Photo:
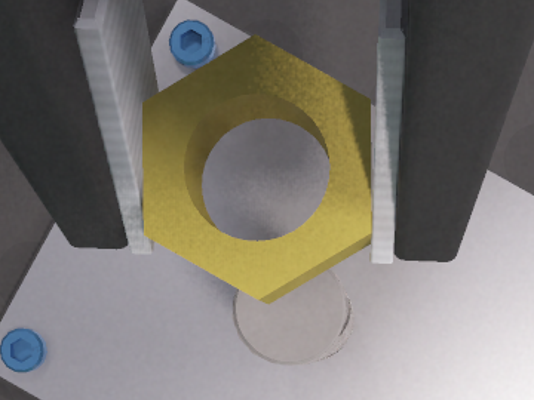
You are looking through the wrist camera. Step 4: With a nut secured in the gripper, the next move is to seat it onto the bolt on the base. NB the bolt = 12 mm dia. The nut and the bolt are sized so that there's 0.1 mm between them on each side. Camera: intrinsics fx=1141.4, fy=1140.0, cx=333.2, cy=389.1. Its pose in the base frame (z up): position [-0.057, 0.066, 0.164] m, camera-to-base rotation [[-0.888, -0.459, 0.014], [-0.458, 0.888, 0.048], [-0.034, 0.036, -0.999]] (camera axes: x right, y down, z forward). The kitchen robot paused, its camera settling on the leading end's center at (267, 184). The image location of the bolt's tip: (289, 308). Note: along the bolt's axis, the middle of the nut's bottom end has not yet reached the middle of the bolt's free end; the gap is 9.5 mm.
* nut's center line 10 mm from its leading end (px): (256, 168)
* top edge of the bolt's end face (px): (289, 251)
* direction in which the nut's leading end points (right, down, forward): [0.03, -0.04, 1.00]
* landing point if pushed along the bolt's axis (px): (276, 198)
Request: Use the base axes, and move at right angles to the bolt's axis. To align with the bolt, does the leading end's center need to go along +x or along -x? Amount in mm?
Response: -x, 6.2 mm
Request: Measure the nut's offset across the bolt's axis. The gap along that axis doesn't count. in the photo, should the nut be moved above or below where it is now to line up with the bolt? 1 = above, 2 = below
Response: 2
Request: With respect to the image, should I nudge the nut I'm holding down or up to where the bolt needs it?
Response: down
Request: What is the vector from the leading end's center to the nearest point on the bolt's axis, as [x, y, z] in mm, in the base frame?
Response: [-6.2, 9.3, 0.0]
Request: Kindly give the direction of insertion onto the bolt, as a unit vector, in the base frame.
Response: [0.00, 0.00, -1.00]
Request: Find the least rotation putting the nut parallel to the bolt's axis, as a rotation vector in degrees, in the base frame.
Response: [0, 0, 0]
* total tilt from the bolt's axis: 0 degrees
